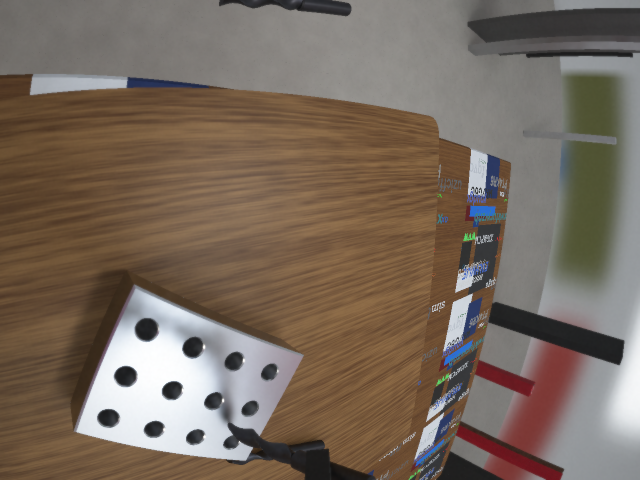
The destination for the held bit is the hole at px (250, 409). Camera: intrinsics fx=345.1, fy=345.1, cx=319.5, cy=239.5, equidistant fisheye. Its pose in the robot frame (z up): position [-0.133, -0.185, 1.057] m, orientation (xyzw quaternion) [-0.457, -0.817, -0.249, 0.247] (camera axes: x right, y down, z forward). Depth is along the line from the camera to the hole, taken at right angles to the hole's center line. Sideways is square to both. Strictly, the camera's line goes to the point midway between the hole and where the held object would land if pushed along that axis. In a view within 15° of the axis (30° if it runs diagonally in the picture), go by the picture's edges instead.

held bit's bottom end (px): [232, 428]
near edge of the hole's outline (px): [246, 404]
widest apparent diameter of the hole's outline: 18 px
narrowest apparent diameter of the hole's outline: 12 px
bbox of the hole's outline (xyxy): [242, 401, 258, 416]
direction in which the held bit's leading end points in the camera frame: [-0.76, 0.09, 0.65]
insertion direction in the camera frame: [-0.63, -0.18, 0.75]
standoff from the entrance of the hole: 3.8 mm
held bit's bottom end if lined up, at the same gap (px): [253, 412]
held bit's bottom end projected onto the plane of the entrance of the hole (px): [229, 424]
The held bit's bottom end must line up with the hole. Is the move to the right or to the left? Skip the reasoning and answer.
right
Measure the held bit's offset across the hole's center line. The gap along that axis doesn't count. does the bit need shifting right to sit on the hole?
yes
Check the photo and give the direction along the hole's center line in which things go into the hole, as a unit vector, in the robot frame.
[0.00, 0.00, -1.00]
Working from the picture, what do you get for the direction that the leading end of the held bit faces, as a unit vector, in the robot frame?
[0.31, -0.02, -0.95]
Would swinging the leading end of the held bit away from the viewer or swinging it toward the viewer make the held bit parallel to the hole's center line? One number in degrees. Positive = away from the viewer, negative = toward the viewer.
-8.6
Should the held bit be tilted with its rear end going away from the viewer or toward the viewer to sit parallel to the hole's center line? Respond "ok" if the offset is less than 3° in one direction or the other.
away
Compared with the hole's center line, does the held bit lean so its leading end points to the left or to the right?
left
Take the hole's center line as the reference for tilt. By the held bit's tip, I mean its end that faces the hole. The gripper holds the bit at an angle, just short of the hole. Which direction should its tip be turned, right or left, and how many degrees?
Right, 16.2 degrees
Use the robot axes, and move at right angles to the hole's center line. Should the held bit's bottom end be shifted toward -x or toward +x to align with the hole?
-x
